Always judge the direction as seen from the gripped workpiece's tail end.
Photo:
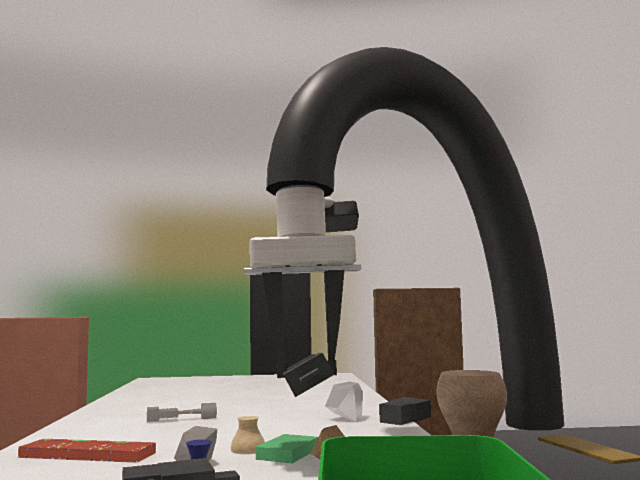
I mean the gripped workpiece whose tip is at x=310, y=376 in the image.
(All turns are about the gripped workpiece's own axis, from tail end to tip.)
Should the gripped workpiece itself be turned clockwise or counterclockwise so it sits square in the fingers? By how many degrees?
counterclockwise, 26.7°
